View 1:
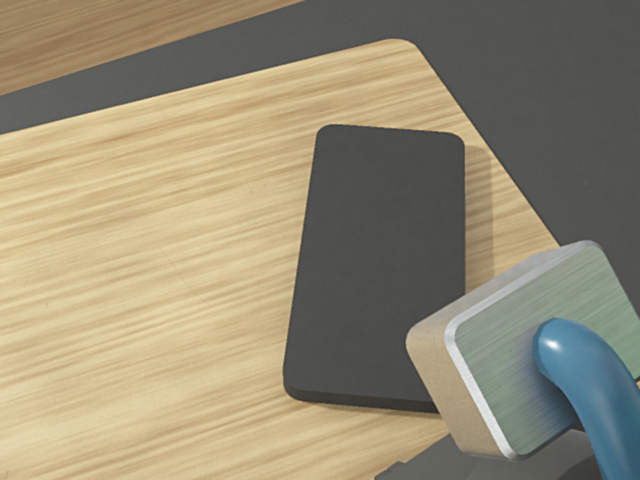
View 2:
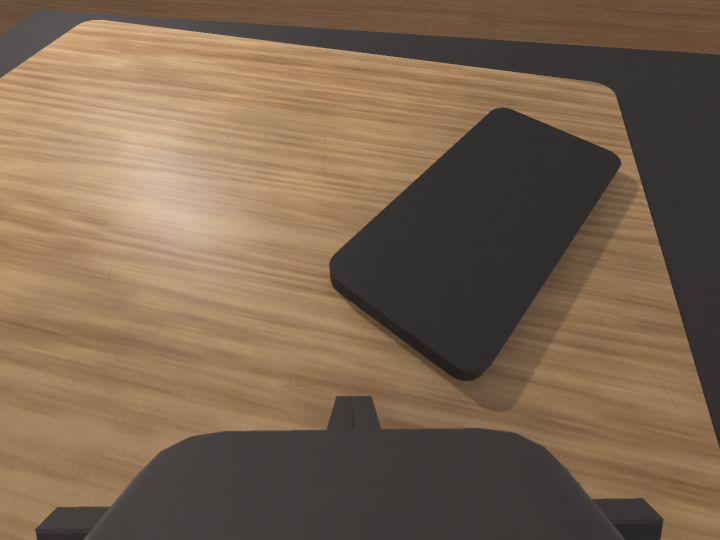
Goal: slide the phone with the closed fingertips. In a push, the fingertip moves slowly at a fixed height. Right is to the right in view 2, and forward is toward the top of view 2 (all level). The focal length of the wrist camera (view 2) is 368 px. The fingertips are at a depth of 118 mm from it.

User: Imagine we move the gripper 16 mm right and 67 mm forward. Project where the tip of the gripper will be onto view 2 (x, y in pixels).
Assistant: [393, 249]

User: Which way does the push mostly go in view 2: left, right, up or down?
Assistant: up

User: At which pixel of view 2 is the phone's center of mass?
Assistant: [488, 212]

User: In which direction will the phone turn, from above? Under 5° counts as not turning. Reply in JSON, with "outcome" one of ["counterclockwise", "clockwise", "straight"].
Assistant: {"outcome": "clockwise"}

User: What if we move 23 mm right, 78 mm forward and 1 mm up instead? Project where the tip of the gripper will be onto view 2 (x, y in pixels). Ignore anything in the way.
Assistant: [408, 227]

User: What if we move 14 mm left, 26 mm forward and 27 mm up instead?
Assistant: [309, 301]

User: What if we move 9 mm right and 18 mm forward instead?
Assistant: [379, 361]

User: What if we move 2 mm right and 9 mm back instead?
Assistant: [360, 443]
